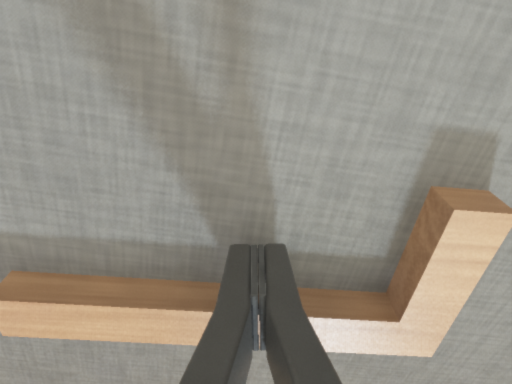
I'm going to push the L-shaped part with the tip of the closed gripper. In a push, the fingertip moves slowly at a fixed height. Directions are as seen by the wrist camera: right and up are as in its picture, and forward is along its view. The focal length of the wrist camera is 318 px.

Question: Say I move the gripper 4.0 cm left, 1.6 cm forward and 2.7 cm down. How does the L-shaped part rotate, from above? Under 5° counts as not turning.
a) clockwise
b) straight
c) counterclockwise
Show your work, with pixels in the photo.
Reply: The push goes from [258, 272] to [137, 342].
In the photo, it goes mostly left.
The center of mass is at [272, 303].
The push's line passes above the center of mass.
Pushing left, above the center of mass, turns it counterclockwise.
Answer: c

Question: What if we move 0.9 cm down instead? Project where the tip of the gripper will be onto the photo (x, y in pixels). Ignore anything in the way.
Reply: [258, 306]
